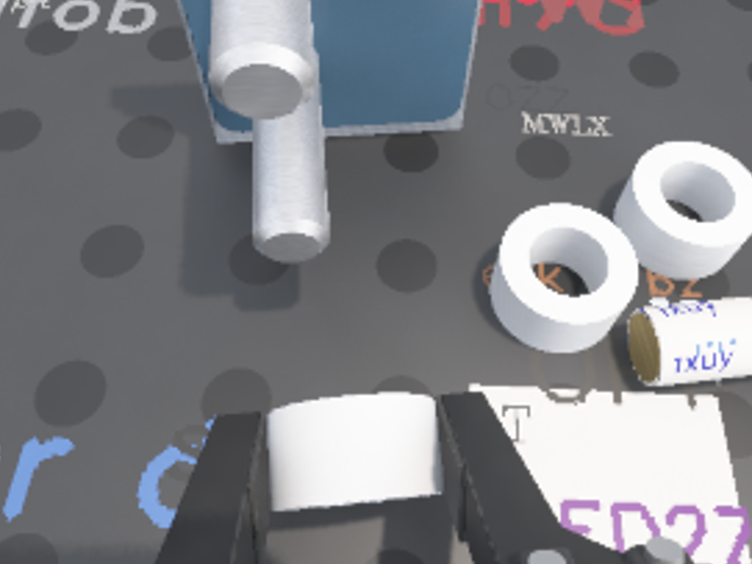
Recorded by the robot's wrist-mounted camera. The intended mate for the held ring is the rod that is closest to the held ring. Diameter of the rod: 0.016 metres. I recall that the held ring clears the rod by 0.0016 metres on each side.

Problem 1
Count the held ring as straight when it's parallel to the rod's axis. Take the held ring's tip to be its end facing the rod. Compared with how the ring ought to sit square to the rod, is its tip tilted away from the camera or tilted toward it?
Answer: Toward it

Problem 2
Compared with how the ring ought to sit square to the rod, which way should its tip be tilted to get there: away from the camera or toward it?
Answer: Away from the camera
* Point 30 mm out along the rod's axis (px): (295,386)

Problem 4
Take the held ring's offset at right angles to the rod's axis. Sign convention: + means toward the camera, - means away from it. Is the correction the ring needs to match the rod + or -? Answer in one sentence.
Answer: The correction is +.

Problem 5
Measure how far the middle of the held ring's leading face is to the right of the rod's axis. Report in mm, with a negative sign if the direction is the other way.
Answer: +10.4

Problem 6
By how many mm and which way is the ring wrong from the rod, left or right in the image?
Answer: 10.4 mm right
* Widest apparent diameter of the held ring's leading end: 167 px
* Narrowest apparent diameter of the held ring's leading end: 23 px

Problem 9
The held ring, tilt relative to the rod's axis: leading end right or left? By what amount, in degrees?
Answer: Left, 0.4 deg
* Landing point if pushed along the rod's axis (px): (341,266)
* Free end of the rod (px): (291,248)
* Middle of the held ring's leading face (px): (351,408)
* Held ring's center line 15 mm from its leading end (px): (357,488)
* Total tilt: 10.7 deg
